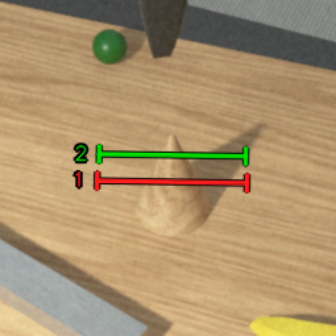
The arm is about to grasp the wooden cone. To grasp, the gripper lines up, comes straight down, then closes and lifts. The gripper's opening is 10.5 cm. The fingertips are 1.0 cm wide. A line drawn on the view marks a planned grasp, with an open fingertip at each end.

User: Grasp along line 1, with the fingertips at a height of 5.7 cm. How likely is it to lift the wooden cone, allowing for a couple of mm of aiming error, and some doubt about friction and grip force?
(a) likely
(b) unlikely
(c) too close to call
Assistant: b
